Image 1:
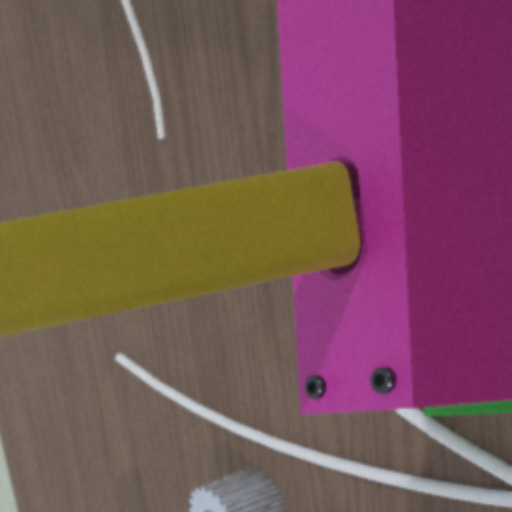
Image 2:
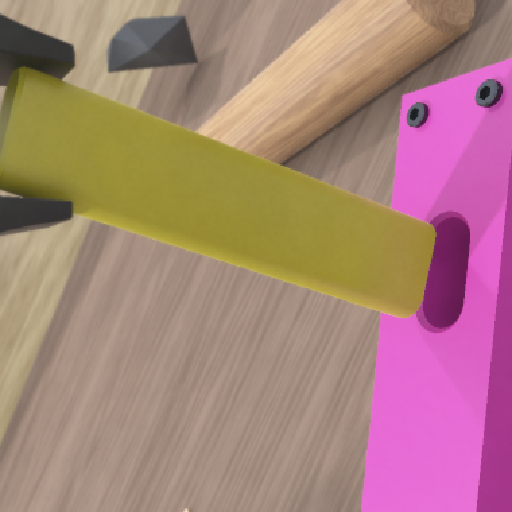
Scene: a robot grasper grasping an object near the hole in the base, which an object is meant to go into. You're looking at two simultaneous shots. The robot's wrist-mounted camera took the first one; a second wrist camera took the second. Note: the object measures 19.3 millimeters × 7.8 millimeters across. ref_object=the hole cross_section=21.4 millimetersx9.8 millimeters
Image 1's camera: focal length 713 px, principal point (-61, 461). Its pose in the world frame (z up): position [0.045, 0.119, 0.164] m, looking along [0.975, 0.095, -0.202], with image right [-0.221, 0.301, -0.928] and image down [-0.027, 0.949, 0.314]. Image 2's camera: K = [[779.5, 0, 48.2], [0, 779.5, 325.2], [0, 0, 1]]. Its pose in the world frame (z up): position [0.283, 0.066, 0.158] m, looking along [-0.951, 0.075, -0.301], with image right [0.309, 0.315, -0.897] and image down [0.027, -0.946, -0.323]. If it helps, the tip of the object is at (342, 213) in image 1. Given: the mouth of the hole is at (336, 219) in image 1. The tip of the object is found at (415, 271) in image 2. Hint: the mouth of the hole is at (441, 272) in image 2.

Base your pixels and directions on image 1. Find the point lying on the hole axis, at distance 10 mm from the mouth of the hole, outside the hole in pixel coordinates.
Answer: (292, 219)
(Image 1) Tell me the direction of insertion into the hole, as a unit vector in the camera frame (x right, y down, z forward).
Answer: [0.97, -0.09, 0.22]
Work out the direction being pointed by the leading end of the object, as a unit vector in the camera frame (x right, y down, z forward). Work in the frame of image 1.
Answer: [0.96, -0.22, 0.14]
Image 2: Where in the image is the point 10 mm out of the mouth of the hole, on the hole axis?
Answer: (399, 265)
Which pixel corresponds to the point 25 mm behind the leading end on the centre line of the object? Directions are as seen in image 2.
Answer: (316, 235)
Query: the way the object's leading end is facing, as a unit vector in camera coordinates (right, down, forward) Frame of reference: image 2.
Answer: [0.90, 0.23, 0.37]
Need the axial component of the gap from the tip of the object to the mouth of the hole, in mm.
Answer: 2.4
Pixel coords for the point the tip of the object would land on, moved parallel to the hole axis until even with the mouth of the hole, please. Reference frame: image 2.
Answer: (425, 272)
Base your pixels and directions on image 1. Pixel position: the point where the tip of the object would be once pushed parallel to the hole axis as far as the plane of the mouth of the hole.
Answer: (353, 213)
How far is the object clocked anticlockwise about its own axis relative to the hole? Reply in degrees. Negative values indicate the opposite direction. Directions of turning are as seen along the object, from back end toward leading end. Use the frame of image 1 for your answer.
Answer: 0
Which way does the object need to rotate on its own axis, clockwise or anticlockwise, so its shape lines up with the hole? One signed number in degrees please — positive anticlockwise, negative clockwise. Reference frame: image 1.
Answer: 0
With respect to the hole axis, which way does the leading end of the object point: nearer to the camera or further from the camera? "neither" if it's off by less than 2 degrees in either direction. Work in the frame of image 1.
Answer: neither
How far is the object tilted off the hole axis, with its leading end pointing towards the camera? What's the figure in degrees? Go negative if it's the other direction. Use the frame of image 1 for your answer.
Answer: 2
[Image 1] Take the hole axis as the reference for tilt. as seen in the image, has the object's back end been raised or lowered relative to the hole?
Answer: it's been lowered.
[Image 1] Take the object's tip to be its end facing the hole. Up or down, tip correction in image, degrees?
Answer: Down 9°
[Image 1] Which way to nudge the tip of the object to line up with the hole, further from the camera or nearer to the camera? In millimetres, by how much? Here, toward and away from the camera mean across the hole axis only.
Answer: 4.0 mm further
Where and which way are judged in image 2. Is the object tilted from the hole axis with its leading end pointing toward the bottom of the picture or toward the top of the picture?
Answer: Down
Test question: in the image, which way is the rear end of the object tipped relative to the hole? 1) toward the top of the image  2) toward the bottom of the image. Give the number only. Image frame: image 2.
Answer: 1
